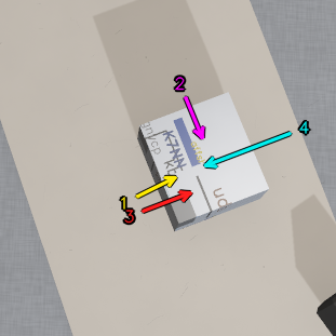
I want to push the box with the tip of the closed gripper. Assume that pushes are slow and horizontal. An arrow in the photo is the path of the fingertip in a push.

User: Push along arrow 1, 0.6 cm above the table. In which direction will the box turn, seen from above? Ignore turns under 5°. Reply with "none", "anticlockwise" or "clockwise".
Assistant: none
